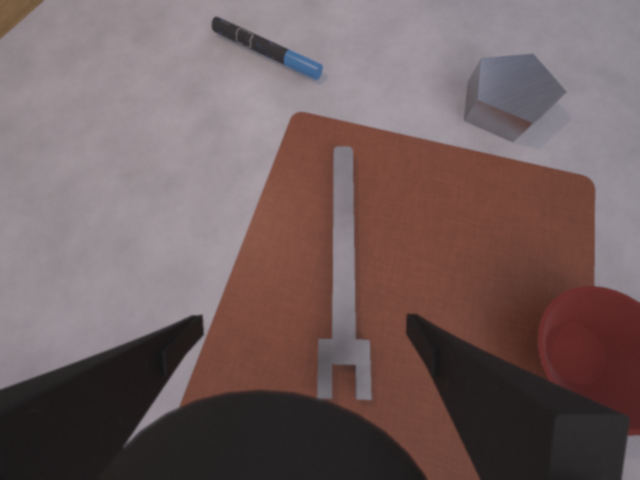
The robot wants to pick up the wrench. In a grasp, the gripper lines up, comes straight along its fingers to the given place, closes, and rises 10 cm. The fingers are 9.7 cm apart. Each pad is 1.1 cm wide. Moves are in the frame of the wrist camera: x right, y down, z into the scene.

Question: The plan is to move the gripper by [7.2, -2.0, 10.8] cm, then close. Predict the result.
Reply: A finger hits the wrench on the way in.

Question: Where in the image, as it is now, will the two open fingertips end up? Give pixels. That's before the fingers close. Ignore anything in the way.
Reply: [338, 264] and [452, 263]
